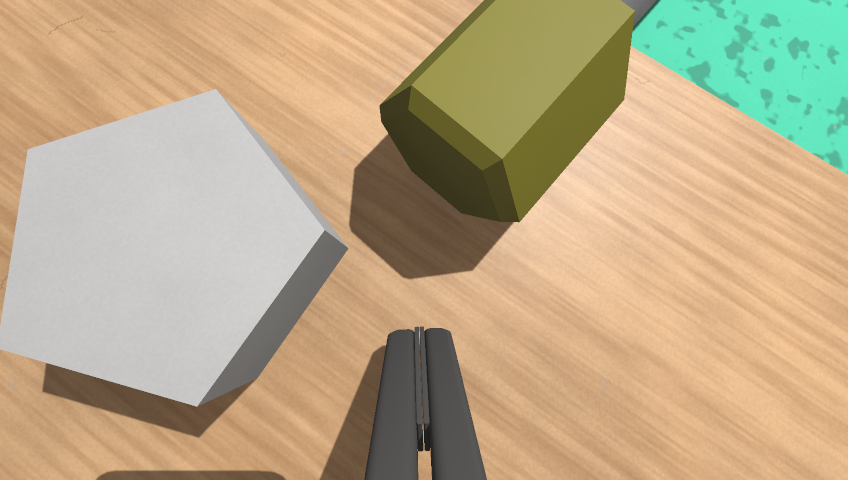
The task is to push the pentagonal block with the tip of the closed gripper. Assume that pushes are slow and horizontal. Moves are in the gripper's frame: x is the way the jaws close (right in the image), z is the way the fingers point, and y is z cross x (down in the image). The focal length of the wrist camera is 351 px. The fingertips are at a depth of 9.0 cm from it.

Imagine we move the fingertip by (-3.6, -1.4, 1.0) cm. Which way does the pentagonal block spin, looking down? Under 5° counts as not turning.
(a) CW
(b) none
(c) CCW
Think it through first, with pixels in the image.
The push goes from (419, 339) to (279, 279).
In the image, it goes mostly left.
The center of mass is at (193, 247). Projected to the push's height, it's at (207, 250).
The push's line passes through the center of mass.
Pushing left, through the center of mass, slides it with almost no turn.
Answer: b
